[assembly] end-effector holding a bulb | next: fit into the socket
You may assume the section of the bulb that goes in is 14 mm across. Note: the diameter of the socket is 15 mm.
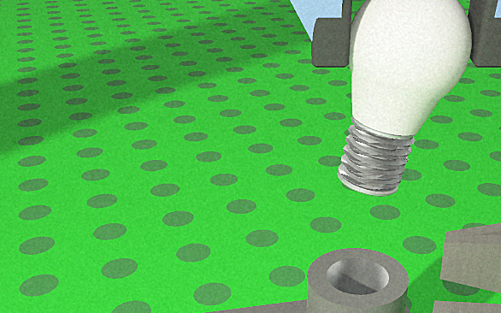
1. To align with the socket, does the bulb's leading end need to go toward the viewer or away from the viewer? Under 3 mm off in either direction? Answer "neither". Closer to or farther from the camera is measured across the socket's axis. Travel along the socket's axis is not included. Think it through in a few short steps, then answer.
Leading end at [367, 182], socket at [357, 275]
Gap along the axis ≈ 25.5 mm
Pushed straight in, it lands at [360, 277]
Its miss has a component of 1.4 px toward the viewer
Scale that way ≈ 2.43 px/mm
Offset = 1.4 / 2.43 = 0.6 mm
Answer: neither

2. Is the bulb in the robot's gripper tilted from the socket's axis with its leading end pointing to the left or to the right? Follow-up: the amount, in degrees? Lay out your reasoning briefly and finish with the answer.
Leading end at [367, 182]
30 mm back along its center line: [409, 41]
If it were straight, that would be at [377, 38]
The difference has a component of 32.5 px to the right
At about 5.36 px/mm, that's 32.5 / 5.36 = 6.1 mm
Its rear end leans asin(6.1 / 30) = 12° that way, so its leading end points to the left
Answer: Left, 12°

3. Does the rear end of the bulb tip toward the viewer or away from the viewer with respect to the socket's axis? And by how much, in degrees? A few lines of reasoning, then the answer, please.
If it were straight, the bulb would be seen about 63° from end-on
It's seen about 66° from end-on
Its rear end leans 66 - 63 = 3° away from the viewer, so its leading end points toward the viewer
Answer: Away, 3°
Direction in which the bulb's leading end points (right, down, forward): [-0.21, 0.82, 0.54]
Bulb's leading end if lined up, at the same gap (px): [364, 180]
